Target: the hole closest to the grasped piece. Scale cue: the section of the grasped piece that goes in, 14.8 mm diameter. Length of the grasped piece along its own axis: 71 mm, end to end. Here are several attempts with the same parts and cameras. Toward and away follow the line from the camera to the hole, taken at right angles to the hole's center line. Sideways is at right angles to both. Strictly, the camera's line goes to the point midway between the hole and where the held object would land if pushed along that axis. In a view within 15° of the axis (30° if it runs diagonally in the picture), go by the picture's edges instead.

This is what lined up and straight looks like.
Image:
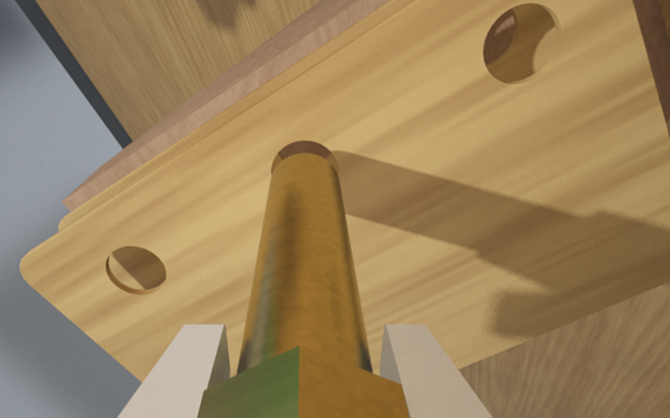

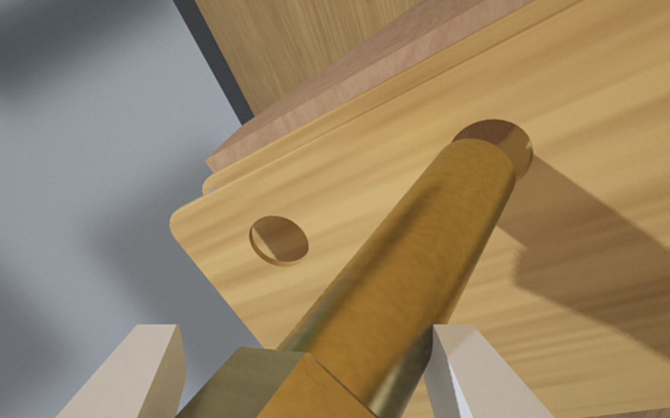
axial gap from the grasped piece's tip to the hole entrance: 3.5 mm

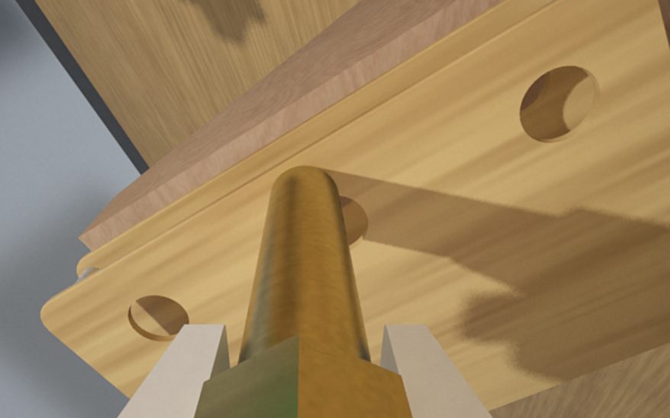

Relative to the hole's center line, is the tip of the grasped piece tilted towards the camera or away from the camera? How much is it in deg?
away, 4 degrees
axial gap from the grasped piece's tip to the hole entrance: 0.6 mm

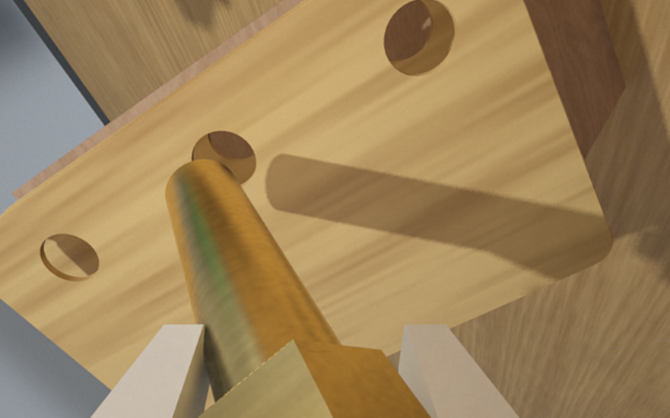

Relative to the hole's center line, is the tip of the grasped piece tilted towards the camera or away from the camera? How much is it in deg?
away, 11 degrees
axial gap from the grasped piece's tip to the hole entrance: 15.0 mm

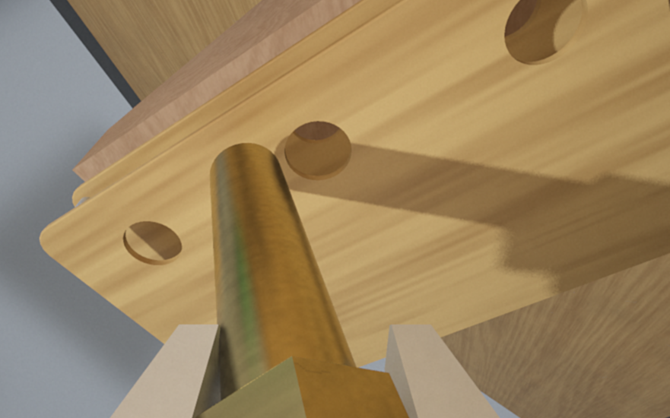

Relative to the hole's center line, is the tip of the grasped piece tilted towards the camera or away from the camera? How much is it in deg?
away, 5 degrees
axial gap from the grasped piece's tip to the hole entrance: 10.7 mm

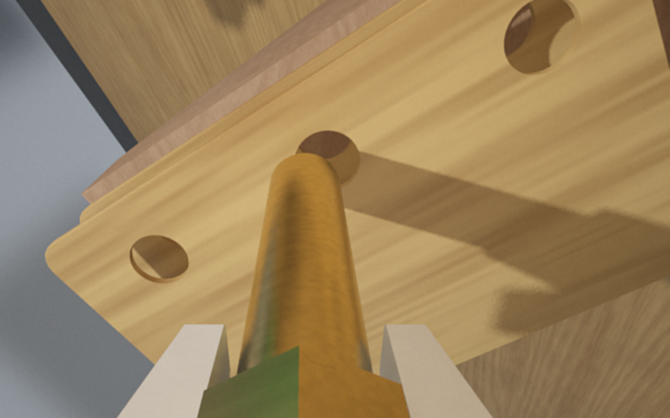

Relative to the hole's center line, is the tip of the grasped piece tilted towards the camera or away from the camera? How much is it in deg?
0 degrees
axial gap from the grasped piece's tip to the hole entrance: 10.2 mm
